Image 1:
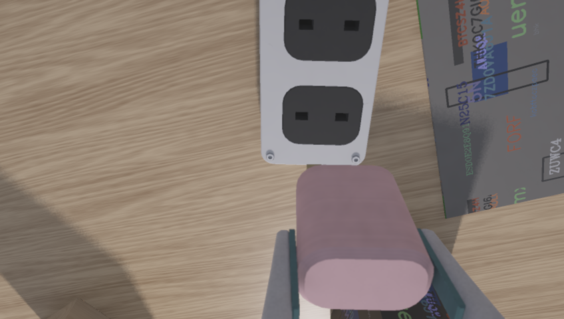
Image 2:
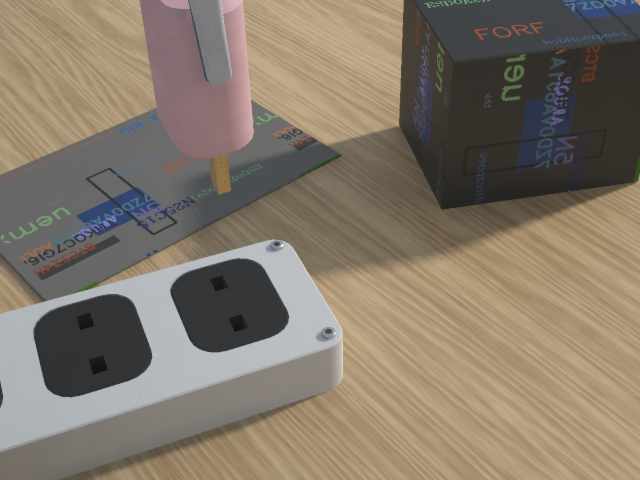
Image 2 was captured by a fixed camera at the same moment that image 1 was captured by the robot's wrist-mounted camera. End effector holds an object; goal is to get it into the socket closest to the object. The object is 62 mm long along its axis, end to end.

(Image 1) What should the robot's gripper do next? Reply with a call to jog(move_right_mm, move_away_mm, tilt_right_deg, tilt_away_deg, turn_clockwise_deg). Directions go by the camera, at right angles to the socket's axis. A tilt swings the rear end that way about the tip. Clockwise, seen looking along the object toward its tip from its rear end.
jog(-3.9, -1.3, 0, 0, 1)
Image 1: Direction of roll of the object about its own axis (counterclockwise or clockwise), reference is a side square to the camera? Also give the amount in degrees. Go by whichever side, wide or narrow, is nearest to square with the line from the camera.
Clockwise, 15°
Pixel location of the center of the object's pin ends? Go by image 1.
(340, 167)
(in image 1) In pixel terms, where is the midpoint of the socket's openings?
(321, 116)
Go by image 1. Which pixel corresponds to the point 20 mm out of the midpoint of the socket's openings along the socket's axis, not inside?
(324, 132)
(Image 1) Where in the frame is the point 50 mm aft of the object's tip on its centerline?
(358, 253)
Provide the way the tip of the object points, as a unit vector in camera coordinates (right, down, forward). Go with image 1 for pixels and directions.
[0.03, -0.49, 0.87]
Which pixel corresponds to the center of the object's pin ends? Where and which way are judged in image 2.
(210, 169)
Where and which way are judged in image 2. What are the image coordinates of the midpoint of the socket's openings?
(228, 302)
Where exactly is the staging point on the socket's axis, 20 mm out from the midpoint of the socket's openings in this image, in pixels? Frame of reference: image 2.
(223, 259)
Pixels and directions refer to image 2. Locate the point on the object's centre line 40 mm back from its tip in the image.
(196, 55)
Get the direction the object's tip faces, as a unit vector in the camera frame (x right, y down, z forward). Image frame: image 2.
[0.02, 0.77, 0.64]
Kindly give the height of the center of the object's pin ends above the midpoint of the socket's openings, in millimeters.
53.9 mm
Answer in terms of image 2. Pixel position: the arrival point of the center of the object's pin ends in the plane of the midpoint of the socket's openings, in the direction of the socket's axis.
(225, 295)
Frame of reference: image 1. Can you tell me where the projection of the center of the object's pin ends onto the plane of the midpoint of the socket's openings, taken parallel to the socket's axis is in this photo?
(329, 117)
